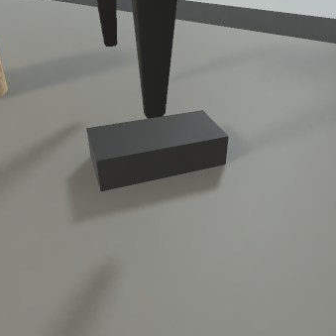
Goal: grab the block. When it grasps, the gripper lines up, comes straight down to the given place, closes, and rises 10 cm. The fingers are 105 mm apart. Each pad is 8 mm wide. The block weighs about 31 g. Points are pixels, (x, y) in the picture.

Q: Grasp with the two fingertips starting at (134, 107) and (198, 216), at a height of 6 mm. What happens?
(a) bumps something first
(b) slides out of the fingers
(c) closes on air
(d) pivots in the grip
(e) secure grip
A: e
